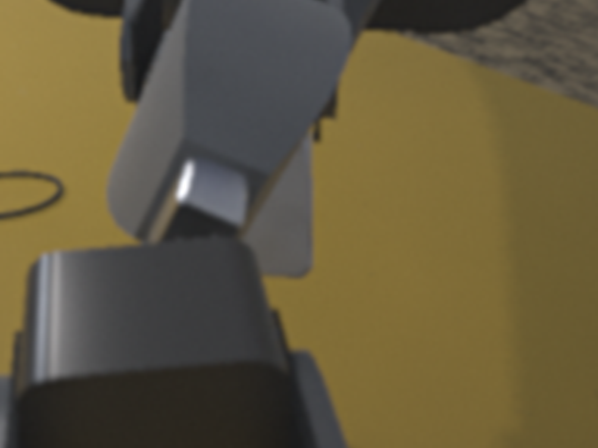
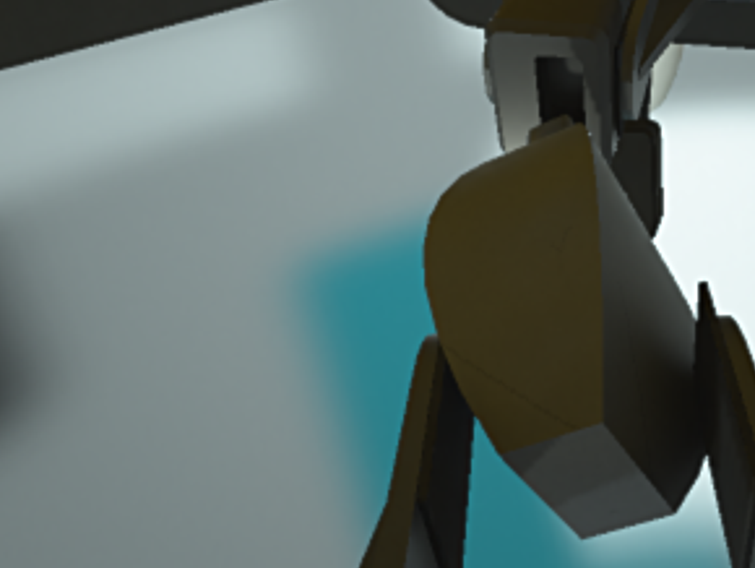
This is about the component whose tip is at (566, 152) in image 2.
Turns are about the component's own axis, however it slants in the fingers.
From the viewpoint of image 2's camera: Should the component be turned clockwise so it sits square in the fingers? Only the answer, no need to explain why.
Yes

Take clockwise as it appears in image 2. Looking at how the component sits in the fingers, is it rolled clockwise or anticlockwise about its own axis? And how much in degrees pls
Anticlockwise, 23°

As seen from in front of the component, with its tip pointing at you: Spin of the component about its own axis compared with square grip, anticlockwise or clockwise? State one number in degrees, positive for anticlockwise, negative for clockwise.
-23

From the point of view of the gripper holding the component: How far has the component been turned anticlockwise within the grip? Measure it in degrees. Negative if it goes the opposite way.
23

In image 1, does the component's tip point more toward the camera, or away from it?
Toward
